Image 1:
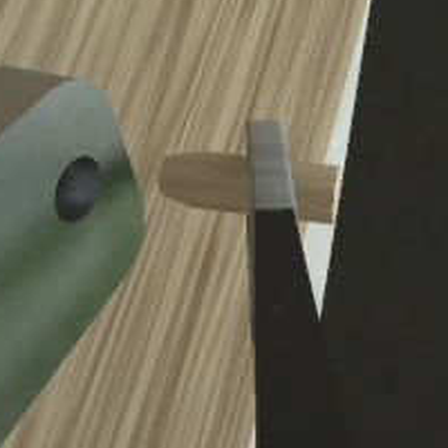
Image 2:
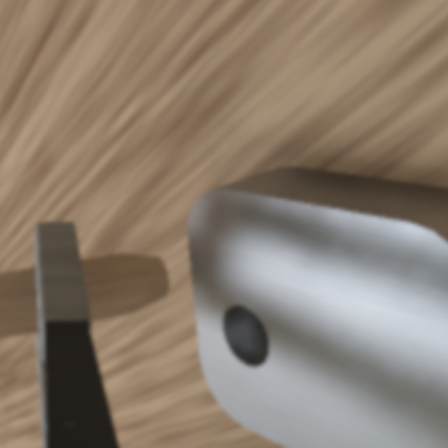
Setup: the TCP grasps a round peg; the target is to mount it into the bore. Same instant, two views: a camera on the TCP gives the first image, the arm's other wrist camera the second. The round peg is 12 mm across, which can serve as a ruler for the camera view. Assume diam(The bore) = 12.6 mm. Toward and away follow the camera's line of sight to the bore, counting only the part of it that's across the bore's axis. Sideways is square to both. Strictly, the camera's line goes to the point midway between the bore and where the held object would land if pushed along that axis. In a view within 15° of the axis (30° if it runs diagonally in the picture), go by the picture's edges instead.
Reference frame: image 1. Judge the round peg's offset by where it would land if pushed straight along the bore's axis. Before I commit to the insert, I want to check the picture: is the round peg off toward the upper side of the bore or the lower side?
It's off toward the upper side in the picture.
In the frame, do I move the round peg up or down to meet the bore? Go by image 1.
down
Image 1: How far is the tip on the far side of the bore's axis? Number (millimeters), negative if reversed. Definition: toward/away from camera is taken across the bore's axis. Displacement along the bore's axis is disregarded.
+18.6
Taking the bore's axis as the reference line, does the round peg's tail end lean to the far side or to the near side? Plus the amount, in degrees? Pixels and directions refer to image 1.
12 degrees to the far side
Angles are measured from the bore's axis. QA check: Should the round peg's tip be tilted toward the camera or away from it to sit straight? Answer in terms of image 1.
The tip should be tilted 12° away from the camera.
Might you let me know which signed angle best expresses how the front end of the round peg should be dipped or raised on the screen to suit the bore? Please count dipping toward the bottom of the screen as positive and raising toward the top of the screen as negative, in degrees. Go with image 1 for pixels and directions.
-6°
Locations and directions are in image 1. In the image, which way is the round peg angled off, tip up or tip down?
Tip down
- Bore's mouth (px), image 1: (79, 189)
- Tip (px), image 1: (165, 175)
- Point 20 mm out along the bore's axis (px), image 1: (169, 212)
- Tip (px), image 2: (159, 277)
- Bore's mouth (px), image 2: (245, 336)
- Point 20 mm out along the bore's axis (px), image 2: (162, 377)
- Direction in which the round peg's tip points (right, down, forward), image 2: [0.93, -0.12, 0.36]
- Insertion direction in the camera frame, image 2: [0.81, -0.24, 0.53]
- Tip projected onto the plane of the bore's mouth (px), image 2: (182, 267)
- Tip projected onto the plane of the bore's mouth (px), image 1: (142, 170)
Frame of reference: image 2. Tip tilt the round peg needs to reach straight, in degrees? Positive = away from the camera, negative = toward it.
+9°
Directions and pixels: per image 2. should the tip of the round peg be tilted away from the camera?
yes
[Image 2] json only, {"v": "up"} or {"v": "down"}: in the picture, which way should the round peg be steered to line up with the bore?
{"v": "down"}
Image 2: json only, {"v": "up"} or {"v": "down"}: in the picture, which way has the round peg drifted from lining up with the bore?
{"v": "up"}
